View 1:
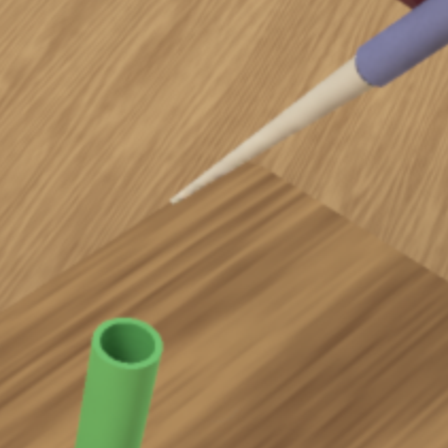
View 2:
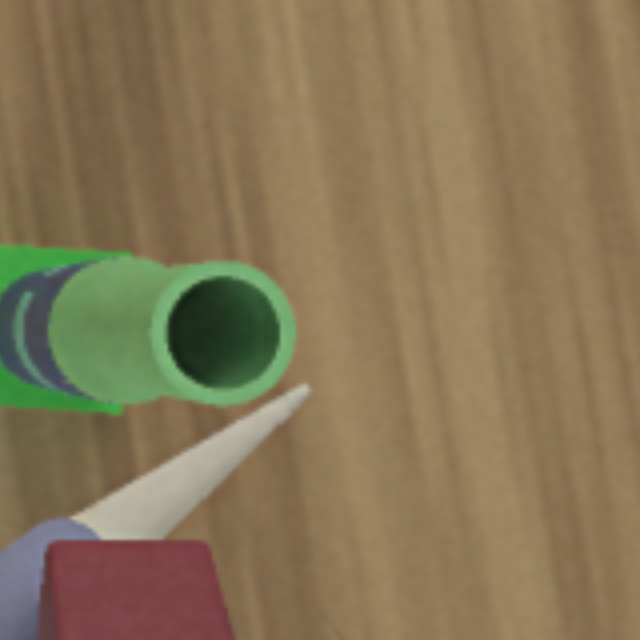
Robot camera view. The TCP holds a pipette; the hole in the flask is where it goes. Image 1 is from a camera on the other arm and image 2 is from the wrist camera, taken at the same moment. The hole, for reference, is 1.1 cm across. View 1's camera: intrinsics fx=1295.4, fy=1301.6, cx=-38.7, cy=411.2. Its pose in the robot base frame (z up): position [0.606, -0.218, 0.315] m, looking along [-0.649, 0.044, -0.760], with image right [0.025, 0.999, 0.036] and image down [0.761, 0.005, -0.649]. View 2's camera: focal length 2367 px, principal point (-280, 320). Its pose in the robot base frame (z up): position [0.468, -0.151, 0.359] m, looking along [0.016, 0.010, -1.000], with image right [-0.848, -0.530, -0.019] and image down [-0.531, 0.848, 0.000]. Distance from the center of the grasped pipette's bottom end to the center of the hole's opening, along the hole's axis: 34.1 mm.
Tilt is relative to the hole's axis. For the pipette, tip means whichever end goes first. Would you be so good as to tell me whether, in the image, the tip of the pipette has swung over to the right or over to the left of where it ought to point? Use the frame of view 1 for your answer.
It has swung 32° over to the left.

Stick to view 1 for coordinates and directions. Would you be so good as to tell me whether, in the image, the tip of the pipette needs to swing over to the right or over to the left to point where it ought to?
It needs to swing 32° over to the right.

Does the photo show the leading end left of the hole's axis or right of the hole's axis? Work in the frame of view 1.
right

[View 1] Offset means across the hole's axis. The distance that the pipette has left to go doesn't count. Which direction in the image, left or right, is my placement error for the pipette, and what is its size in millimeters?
Right, 3 mm

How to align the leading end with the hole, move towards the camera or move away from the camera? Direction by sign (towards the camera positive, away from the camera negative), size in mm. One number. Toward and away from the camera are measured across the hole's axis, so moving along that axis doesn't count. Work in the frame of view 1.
+3

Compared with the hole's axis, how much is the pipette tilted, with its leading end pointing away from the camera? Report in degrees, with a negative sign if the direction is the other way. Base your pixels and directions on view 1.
+13

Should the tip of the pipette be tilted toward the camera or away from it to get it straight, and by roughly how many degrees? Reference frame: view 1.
Toward the camera, 13°

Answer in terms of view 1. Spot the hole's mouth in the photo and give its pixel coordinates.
(127, 342)

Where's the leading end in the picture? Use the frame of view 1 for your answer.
(172, 201)

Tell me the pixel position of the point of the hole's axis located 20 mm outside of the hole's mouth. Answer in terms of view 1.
(141, 268)

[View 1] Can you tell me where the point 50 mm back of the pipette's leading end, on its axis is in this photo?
(386, 56)

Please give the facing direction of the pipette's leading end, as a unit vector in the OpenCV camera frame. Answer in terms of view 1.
[-0.50, 0.29, 0.81]

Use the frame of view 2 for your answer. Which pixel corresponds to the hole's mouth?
(223, 333)

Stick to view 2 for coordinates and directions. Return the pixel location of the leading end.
(303, 391)

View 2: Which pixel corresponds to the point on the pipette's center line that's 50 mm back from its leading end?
(51, 581)

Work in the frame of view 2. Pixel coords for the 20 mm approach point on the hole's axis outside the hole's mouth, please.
(266, 334)

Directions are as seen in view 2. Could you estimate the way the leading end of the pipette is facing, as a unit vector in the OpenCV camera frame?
[0.53, -0.22, 0.82]

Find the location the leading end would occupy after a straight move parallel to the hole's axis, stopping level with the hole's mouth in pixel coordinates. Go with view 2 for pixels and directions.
(223, 380)

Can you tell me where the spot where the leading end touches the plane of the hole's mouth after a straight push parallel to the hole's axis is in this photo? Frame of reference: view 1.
(145, 333)

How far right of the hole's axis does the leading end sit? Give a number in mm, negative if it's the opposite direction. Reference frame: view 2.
0
